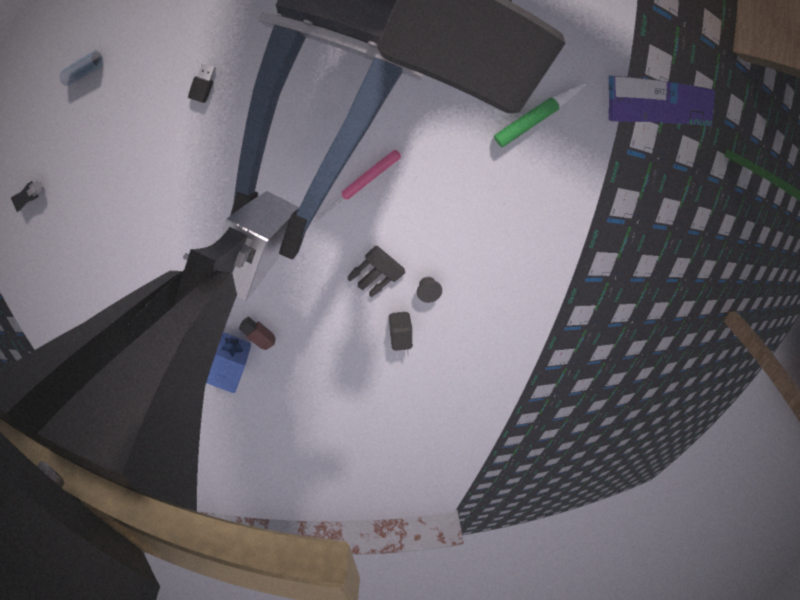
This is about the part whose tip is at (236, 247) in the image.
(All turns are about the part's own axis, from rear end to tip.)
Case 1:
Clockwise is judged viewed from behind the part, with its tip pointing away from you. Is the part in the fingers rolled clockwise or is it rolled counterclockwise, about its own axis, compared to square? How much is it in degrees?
Clockwise, 27 degrees
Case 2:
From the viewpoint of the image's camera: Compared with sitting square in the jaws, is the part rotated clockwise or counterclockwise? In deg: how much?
Clockwise, 27 degrees
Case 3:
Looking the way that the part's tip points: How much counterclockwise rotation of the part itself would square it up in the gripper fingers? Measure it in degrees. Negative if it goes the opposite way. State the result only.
27
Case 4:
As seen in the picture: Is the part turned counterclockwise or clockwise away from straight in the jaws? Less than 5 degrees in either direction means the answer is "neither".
Clockwise
